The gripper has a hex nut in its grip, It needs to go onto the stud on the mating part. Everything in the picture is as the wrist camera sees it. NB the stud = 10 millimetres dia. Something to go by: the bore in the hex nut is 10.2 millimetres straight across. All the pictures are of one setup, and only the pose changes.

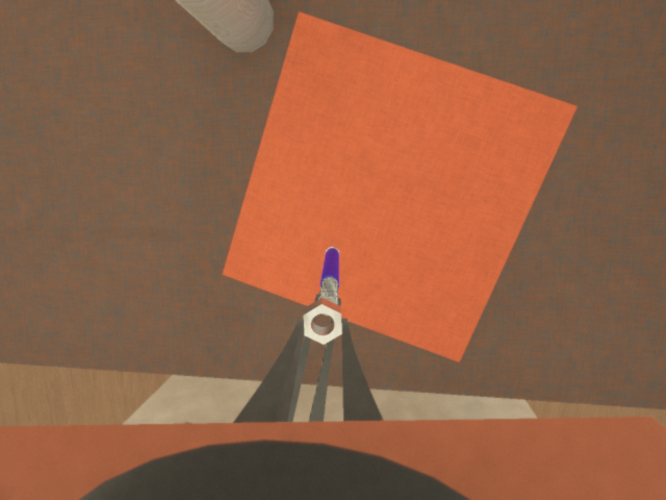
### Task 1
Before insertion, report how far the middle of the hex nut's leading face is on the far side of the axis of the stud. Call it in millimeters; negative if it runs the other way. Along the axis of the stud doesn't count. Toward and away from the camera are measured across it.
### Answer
+0.8

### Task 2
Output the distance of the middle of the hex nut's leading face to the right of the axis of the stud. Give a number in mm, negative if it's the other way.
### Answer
-1.8

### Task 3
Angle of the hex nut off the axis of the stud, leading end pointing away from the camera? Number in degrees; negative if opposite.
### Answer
-3
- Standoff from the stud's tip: 12.1 mm

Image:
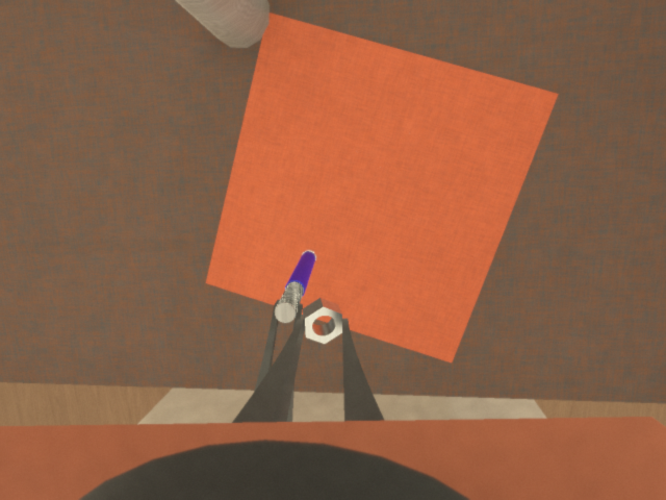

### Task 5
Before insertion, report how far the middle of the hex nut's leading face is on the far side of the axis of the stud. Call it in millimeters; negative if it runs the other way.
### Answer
-4.6

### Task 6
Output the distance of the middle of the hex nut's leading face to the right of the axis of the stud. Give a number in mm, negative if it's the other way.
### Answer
+15.7

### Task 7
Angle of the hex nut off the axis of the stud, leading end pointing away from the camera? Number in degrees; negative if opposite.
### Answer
-8
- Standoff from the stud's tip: 2.6 mm

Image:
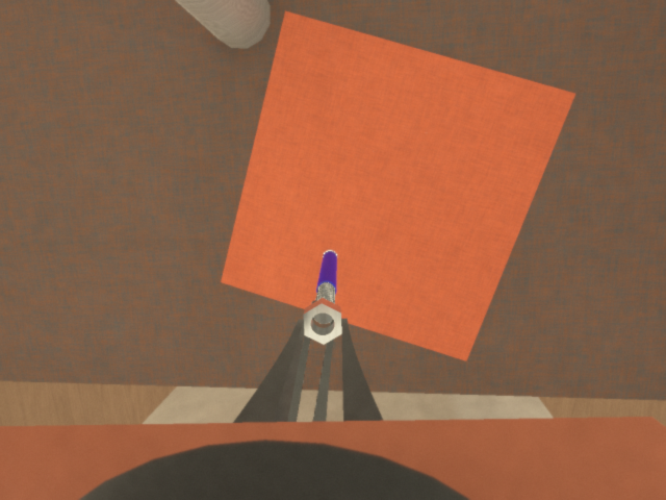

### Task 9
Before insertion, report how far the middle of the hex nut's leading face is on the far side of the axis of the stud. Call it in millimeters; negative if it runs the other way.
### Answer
0.0

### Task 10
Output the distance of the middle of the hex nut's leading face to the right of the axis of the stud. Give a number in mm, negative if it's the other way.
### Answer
0.0

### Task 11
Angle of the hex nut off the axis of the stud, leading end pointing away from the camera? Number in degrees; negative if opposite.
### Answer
0
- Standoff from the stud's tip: 3.5 mm
